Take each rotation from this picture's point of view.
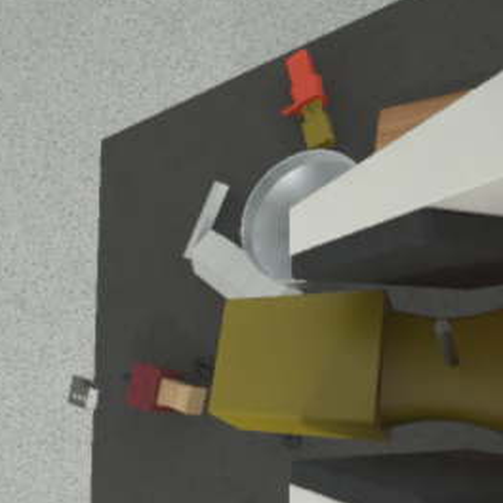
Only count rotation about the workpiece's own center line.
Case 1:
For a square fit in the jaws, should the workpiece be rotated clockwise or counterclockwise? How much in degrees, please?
counterclockwise, 18°
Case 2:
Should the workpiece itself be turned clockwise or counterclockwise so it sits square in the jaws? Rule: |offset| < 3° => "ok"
counterclockwise
